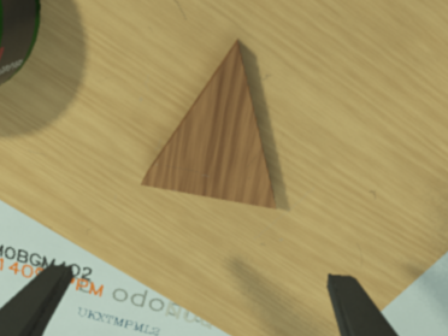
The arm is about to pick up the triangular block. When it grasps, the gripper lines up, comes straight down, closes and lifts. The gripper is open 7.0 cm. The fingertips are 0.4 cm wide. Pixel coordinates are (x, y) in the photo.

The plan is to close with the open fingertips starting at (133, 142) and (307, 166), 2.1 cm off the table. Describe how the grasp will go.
The fingers miss it, and close on air.
